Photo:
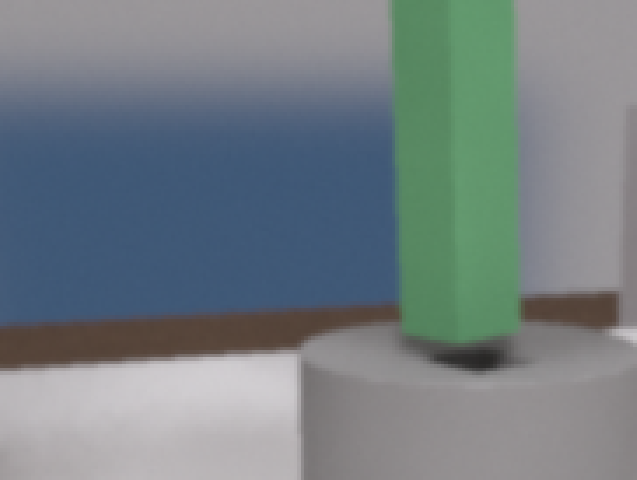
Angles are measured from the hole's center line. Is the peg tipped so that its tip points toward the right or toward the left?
Its tip points toward the right.
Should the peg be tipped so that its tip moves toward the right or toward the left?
Its tip should move toward the left.
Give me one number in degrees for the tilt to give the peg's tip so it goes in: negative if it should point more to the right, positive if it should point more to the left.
+2°
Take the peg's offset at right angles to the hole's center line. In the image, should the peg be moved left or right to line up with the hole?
Right
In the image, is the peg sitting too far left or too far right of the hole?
Left
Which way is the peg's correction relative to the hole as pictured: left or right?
Right
